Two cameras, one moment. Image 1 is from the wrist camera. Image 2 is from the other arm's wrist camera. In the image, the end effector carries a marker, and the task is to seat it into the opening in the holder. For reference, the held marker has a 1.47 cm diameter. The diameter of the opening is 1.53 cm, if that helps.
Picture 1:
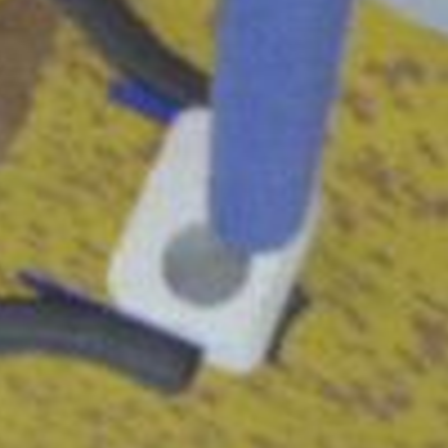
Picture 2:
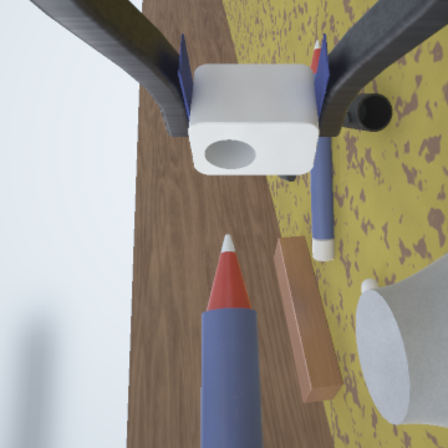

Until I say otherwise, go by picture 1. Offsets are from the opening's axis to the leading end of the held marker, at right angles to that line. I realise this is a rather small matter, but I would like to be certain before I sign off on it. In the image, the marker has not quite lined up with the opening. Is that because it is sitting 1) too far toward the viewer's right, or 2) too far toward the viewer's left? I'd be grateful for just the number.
1
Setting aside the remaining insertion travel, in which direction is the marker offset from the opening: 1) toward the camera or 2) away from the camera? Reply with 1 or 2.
1
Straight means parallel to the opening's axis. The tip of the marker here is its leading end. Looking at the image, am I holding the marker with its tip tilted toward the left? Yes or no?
Yes
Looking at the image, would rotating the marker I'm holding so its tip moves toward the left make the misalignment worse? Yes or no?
Yes
